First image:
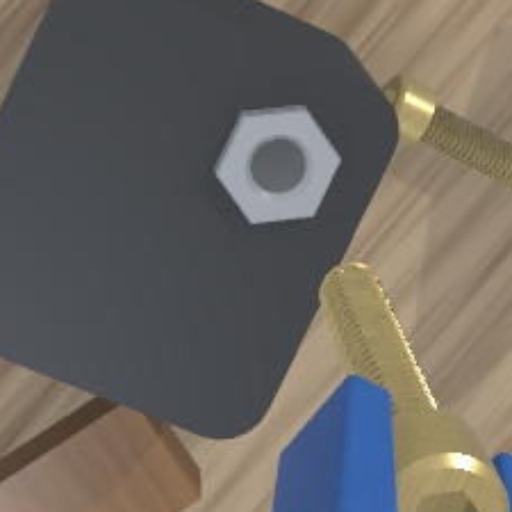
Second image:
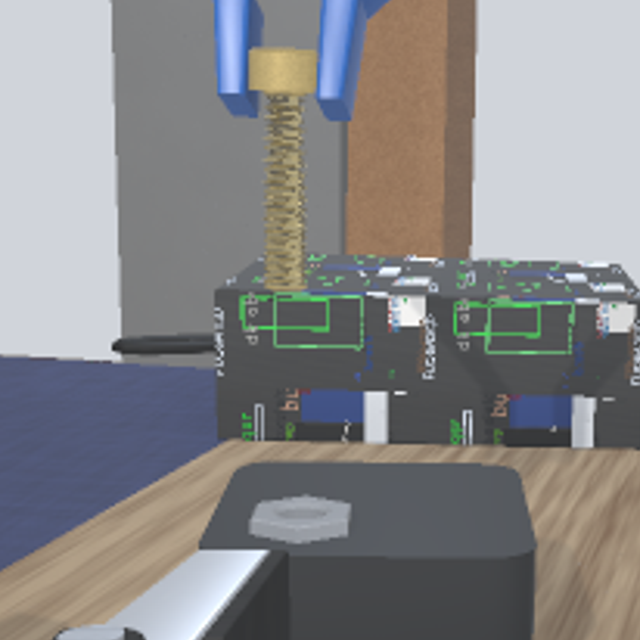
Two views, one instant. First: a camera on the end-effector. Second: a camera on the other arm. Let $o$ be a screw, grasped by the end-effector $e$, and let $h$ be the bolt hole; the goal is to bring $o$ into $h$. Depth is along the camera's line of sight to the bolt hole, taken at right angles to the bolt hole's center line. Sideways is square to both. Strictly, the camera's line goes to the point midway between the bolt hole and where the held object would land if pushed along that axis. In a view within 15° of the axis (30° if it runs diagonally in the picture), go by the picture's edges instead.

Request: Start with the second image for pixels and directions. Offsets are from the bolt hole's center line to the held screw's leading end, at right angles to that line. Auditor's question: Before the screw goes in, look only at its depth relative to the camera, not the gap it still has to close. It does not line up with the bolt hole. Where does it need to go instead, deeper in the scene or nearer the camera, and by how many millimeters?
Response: Deeper in the scene, 2 mm
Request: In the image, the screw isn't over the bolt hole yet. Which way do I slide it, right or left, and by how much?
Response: Right, 3 mm
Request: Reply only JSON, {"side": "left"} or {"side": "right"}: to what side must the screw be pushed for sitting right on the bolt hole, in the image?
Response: {"side": "right"}
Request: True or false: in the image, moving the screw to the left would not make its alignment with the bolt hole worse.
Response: False
